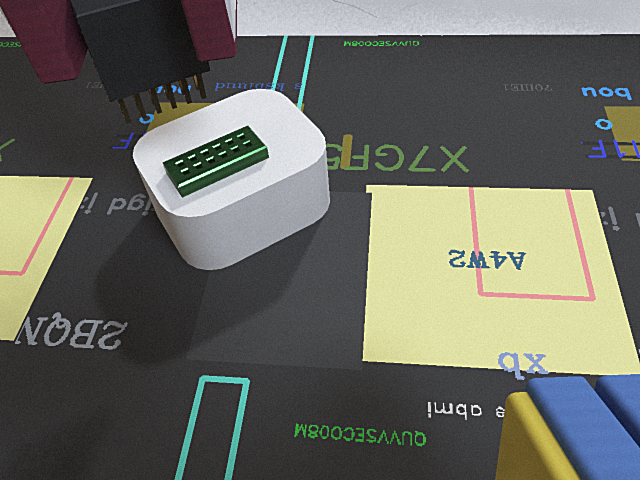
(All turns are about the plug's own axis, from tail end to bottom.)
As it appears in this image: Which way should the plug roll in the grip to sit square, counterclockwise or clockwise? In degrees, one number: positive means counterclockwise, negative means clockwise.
-21
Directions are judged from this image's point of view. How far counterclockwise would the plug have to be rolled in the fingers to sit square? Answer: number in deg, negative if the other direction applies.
-21
